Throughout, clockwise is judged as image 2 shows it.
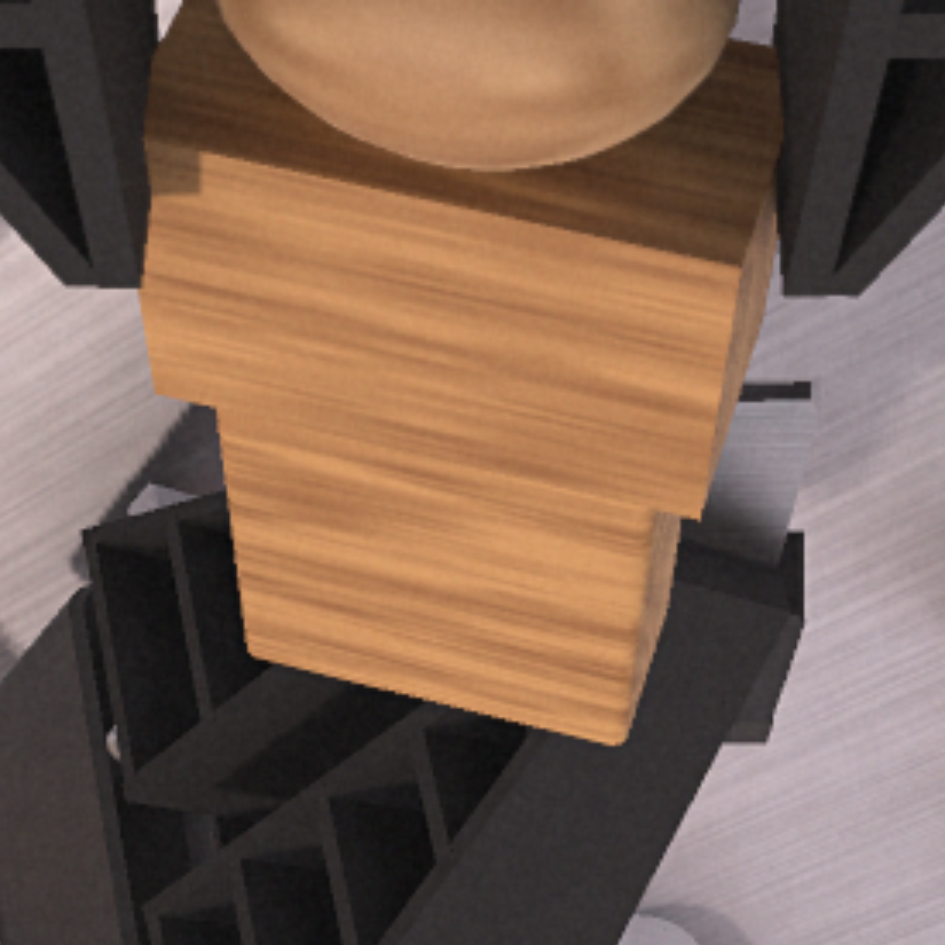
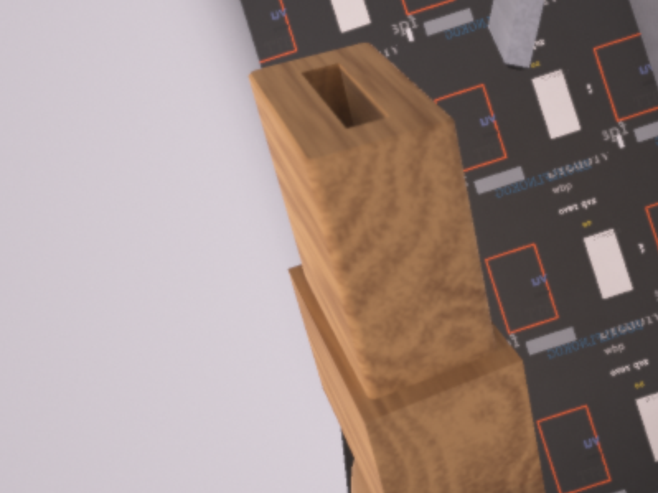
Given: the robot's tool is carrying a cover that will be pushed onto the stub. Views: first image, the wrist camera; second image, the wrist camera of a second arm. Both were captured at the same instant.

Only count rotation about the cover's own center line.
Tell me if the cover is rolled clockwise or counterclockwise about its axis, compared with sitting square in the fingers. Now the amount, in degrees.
16 degrees counterclockwise

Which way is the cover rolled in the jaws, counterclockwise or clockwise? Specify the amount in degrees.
16 degrees counterclockwise

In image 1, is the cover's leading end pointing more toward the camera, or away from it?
Away
